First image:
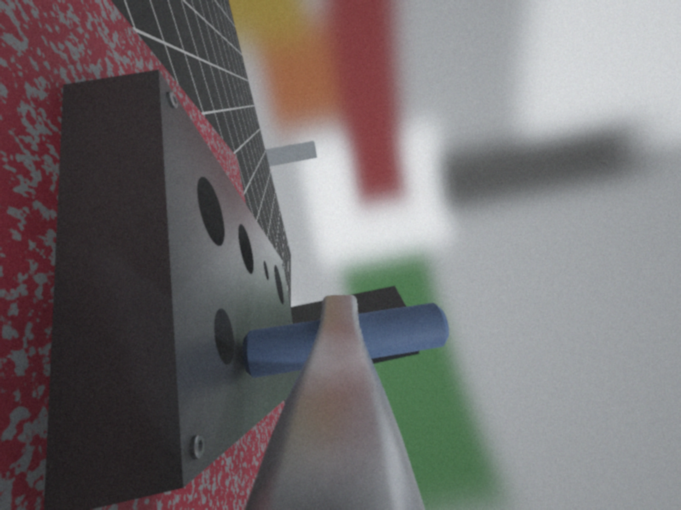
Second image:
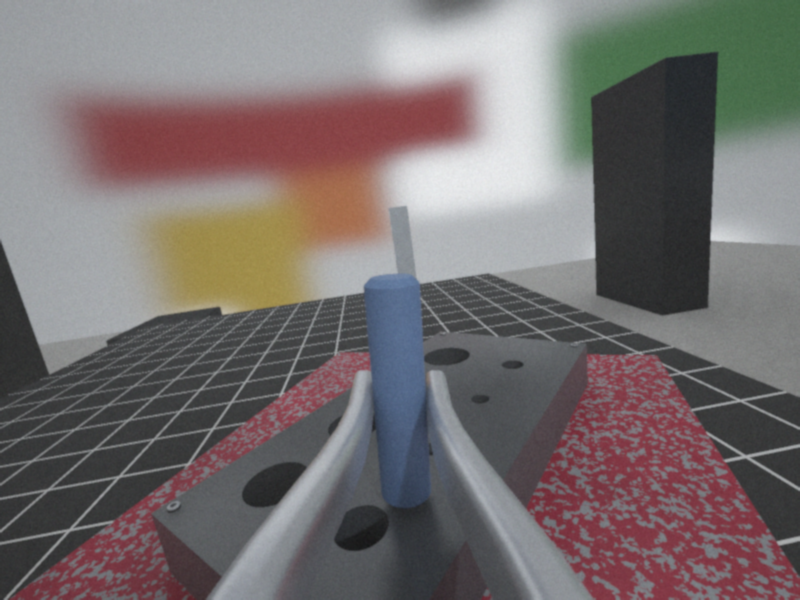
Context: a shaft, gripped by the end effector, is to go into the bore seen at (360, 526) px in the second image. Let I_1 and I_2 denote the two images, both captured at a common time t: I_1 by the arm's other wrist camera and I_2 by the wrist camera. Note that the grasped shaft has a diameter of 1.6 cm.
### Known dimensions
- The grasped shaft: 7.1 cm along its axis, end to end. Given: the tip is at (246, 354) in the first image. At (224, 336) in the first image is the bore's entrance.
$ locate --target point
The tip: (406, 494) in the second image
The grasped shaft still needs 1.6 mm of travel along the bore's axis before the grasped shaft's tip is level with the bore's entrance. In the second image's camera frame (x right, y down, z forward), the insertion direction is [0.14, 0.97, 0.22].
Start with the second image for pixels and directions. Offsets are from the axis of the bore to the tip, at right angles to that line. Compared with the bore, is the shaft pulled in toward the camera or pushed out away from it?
Pushed out
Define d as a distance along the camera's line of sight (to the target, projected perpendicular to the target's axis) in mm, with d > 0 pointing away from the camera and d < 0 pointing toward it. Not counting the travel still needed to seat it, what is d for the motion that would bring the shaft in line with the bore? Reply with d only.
-6.6
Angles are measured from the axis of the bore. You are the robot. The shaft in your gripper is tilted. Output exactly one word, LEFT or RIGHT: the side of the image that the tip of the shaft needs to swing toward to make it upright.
RIGHT
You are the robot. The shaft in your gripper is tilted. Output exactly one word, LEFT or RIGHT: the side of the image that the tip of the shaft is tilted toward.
LEFT
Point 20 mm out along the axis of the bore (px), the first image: (289, 322)
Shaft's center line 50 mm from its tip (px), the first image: (386, 332)
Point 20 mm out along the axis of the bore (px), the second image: (349, 468)
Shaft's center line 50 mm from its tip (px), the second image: (396, 346)
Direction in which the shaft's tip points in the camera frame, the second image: [0.07, 0.98, 0.20]
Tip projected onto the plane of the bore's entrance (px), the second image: (407, 498)
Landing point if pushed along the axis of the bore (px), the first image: (242, 355)
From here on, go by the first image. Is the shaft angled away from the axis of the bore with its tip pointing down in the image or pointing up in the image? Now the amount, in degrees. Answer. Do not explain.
Up, 3.0°
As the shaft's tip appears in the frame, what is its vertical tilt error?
Tip tilted up
